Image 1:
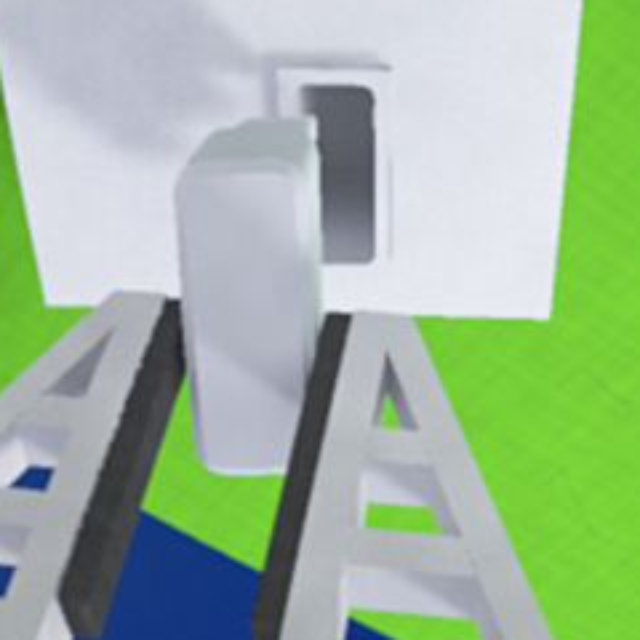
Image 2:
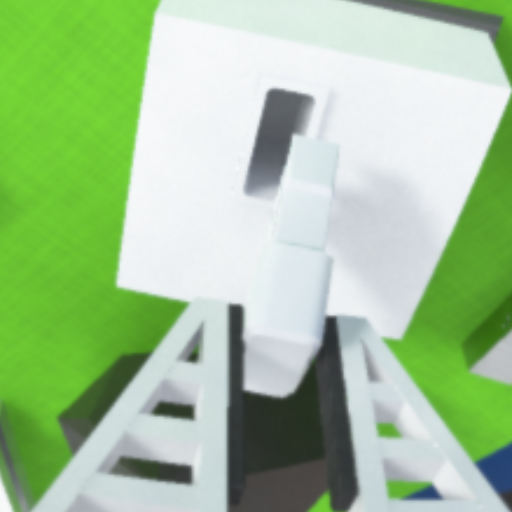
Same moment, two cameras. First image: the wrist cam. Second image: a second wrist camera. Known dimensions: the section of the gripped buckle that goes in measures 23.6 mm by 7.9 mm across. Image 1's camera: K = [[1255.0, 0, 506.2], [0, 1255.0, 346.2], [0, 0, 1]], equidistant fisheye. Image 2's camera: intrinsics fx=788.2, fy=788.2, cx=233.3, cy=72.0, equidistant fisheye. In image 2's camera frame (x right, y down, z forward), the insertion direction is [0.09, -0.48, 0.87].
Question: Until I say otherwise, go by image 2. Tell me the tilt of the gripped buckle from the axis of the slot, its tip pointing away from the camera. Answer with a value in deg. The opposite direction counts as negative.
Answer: -20

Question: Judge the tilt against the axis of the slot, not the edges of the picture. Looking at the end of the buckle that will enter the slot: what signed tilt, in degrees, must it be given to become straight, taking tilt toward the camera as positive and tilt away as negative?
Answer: -20°

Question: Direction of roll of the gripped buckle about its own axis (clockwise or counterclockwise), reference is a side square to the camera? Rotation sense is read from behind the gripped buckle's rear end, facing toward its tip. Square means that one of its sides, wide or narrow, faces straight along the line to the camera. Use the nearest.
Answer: Clockwise

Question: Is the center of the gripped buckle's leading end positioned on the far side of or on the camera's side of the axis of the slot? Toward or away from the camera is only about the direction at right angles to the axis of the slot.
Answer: Far side

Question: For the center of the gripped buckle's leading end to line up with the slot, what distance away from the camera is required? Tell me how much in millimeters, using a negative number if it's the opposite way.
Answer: -0.8

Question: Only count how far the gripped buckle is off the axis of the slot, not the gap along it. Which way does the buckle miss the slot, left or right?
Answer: right

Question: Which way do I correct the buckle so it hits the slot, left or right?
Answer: left

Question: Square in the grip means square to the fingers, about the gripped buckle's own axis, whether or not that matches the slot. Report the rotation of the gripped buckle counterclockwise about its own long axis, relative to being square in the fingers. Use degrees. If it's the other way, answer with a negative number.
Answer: 4
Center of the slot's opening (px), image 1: (336, 178)
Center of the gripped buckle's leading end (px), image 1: (283, 213)
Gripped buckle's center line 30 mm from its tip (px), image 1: (254, 302)
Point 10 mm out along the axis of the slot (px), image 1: (328, 231)
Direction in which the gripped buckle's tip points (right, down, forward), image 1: [-0.09, -0.36, 0.93]
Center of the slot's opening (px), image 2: (277, 148)
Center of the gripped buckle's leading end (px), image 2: (305, 174)
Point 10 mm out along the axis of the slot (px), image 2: (275, 180)
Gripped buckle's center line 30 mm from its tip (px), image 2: (277, 331)
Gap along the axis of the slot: 6.6 mm
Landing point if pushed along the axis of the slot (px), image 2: (306, 152)
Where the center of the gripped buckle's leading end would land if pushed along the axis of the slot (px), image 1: (289, 179)
